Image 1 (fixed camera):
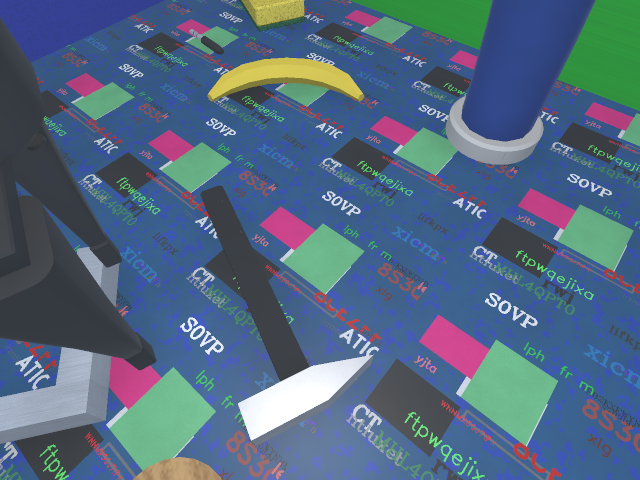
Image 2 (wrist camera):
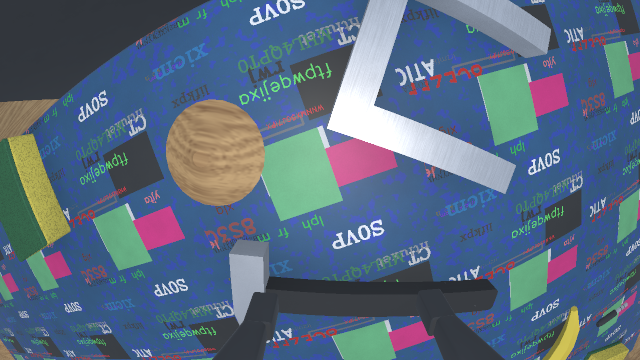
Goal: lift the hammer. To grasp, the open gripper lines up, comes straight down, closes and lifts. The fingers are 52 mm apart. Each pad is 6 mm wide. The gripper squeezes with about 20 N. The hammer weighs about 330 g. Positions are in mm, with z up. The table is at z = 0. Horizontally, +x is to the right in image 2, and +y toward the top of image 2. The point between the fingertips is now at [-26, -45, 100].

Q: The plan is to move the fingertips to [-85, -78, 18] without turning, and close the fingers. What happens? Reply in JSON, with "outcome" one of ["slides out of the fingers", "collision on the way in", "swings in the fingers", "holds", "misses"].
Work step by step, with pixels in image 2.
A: Open fingertips: [214, 264] and [287, 268]
Their height above the table: 18 mm
Way in: clear.
The fingers overlap it by 5 mm from their tips.
Width at the pads: 22 mm
Once gripped, the pads press on it head-on.
Weight: about 330 g
Center of mass: [267, 292], 28 mm horizontally from the middle of where it's gripped
The pads can hold that.
Answer: {"outcome": "holds"}
